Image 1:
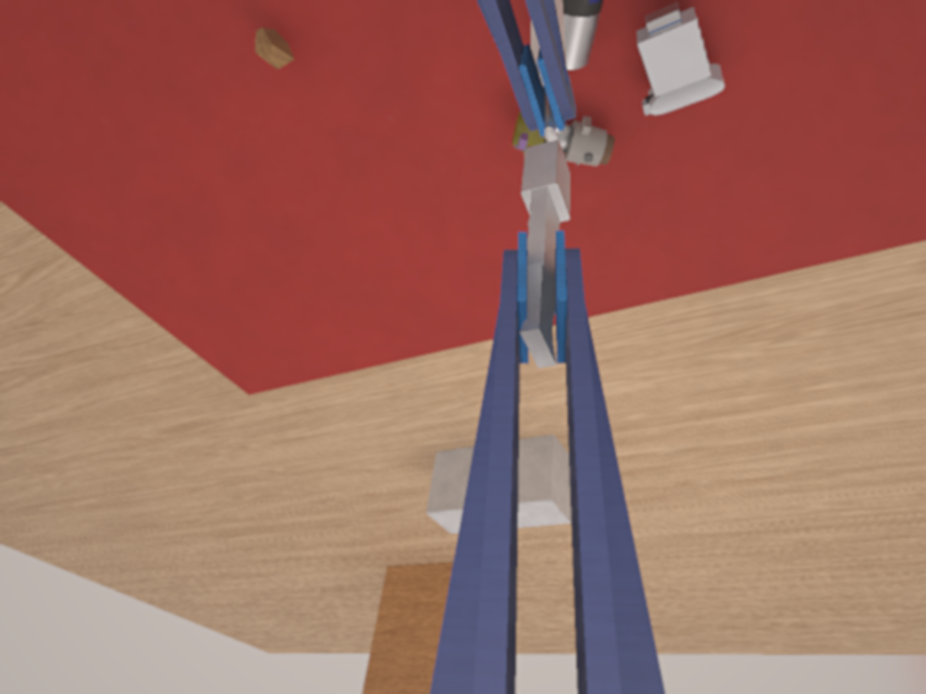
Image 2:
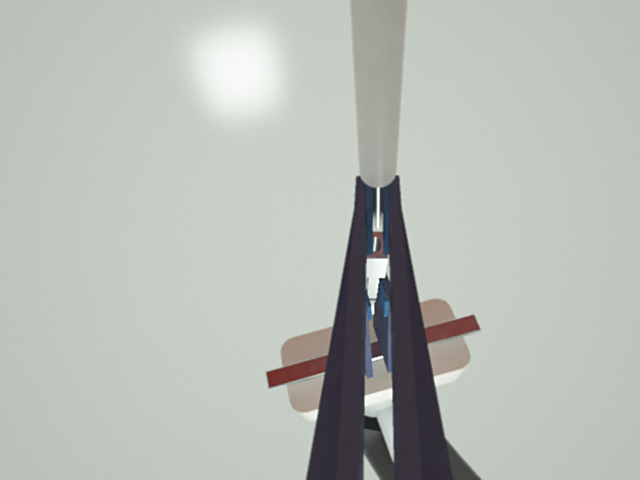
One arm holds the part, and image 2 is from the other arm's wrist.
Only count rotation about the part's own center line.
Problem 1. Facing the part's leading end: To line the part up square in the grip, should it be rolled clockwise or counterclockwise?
counterclockwise
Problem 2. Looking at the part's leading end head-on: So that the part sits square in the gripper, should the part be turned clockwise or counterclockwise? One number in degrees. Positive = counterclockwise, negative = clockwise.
+16
